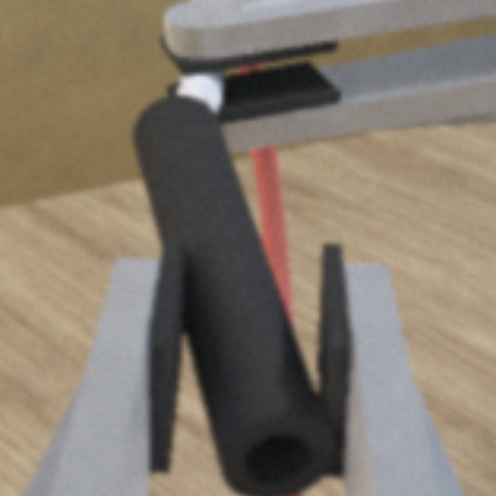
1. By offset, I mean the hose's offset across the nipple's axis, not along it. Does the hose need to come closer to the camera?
No.

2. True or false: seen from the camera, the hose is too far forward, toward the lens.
True

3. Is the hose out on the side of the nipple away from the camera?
No

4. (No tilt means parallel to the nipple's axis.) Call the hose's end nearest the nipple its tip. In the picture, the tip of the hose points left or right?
left

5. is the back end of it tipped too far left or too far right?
right

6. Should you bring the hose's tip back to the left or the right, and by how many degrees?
The right, 16°

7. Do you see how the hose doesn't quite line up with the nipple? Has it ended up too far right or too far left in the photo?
It's ended up too far left.

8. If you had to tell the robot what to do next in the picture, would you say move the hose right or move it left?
I'd say move it right.

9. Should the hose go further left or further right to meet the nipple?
right

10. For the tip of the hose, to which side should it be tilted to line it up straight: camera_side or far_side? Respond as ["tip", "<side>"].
["tip", "far_side"]

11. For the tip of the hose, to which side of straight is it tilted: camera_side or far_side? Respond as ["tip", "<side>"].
["tip", "camera_side"]
